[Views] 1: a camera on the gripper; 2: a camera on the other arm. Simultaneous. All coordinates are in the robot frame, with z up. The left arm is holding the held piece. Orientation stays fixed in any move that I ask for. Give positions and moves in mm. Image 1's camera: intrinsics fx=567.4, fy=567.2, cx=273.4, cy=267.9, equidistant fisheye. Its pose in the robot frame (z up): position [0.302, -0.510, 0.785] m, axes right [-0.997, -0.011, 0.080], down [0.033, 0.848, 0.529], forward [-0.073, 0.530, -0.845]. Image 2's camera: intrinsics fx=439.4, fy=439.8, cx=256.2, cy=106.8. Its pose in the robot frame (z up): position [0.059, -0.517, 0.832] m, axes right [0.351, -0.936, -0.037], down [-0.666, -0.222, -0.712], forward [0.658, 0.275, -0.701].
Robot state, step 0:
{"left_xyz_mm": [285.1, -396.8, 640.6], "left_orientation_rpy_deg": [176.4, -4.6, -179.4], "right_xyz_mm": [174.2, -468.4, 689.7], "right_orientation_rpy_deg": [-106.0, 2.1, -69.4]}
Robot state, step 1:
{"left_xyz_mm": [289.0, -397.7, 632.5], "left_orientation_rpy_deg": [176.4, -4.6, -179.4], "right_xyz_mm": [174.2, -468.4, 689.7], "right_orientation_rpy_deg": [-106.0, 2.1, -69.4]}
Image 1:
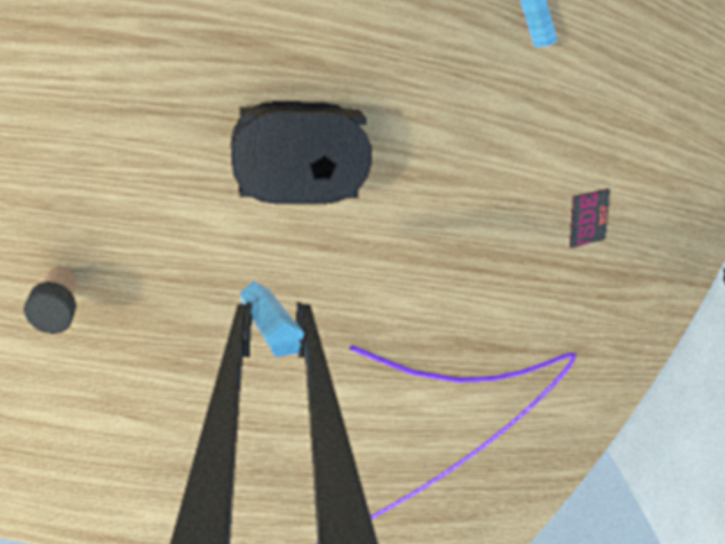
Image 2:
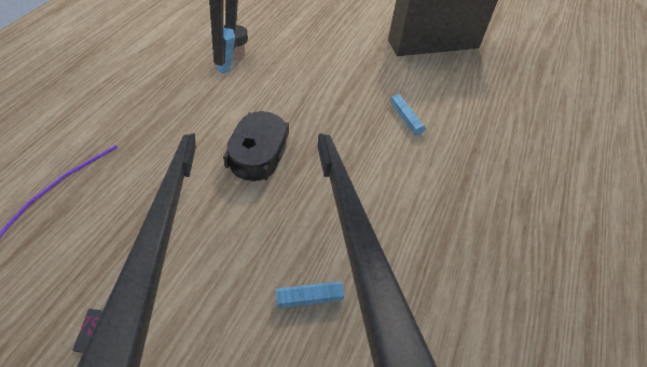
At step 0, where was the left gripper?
[285.1, -396.8, 640.6]
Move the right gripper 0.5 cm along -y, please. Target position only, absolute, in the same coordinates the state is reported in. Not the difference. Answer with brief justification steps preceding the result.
Now at [174.2, -468.4, 689.7]
Move by [0.0, -5.0, 0.0]
x: 174.2 + 0.0 = 174.2
y: -468.4 - 5.0 = -473.4
z: 689.7 + 0.0 = 689.7
Answer: [174.2, -473.4, 689.7]
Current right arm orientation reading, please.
[-106.0, 2.1, -69.4]
